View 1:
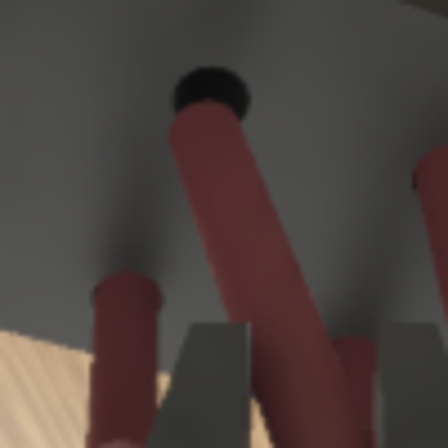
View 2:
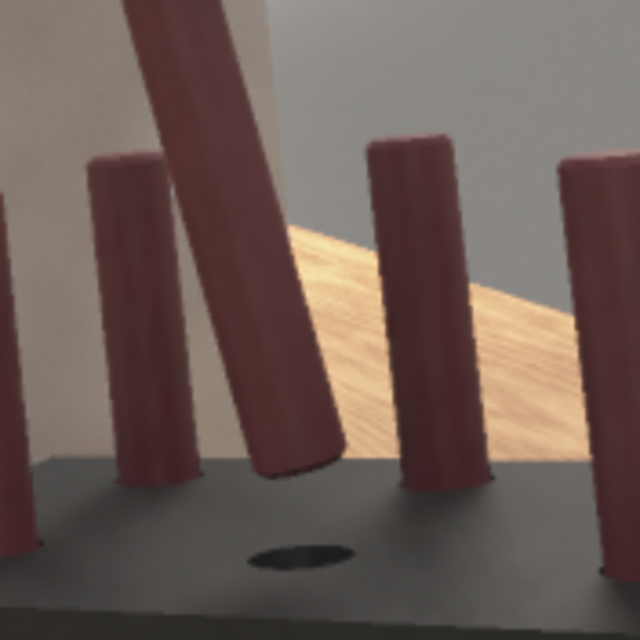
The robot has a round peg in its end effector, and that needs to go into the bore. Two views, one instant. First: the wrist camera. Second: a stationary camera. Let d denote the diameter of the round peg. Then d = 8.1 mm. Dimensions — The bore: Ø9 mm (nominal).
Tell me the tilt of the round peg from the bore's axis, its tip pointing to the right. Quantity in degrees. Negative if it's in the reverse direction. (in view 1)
-10

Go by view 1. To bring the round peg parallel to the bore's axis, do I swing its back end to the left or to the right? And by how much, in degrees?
left, 10°

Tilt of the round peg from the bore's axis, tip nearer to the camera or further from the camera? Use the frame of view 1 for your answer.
further

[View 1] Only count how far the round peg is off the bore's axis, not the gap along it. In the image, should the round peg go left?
No

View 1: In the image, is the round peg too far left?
Yes
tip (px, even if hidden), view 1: x=203, y=131
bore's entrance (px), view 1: x=211, y=100
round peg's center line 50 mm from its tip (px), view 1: x=307, y=409
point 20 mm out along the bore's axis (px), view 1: x=214, y=196
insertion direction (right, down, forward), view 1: [-0.07, -0.61, 0.79]
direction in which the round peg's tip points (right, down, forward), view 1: [-0.23, -0.57, 0.79]
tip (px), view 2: x=302, y=466
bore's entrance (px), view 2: x=301, y=557
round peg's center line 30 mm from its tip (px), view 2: x=202, y=113
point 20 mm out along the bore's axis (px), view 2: x=274, y=313
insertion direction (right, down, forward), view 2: [0.10, 0.99, -0.07]
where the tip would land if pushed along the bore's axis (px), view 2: x=312, y=557
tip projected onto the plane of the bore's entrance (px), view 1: x=202, y=98
